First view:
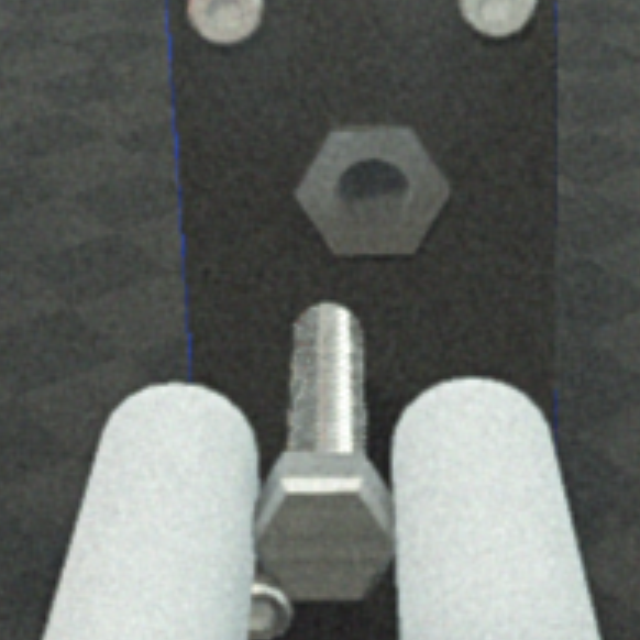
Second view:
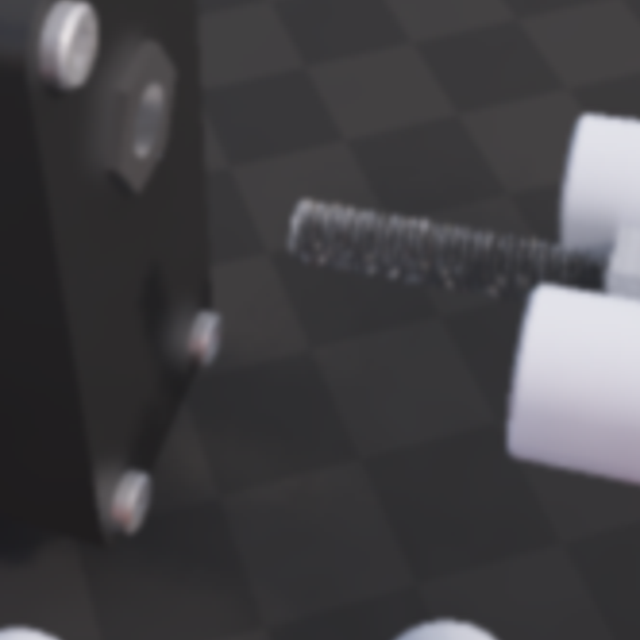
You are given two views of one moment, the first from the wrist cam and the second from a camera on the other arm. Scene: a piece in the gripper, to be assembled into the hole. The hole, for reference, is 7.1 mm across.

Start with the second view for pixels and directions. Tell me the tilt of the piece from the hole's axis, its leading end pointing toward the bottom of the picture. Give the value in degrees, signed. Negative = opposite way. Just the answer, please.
3
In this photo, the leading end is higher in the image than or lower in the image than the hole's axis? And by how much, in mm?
lower, 7.0 mm
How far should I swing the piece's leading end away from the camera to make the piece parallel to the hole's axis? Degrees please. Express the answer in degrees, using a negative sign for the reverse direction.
-3
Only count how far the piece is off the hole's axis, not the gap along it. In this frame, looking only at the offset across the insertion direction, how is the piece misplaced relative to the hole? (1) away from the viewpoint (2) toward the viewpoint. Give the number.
1
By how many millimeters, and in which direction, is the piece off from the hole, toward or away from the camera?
1.0 mm away from the camera
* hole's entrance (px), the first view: (372, 193)
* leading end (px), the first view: (327, 334)
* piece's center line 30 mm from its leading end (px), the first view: (324, 530)
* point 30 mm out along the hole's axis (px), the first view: (379, 360)
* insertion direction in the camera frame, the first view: [0.04, -0.29, 0.96]
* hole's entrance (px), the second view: (148, 119)
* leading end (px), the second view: (298, 230)
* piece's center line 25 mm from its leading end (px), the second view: (577, 280)
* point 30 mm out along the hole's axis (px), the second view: (466, 187)
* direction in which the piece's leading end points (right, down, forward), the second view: [-0.93, -0.18, 0.31]
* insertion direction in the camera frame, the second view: [-0.94, -0.23, 0.27]
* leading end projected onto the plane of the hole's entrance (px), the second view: (135, 193)
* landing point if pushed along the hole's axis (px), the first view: (328, 248)
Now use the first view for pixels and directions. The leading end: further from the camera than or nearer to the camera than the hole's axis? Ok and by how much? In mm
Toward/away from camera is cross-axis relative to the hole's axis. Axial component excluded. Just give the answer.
further, 5.7 mm
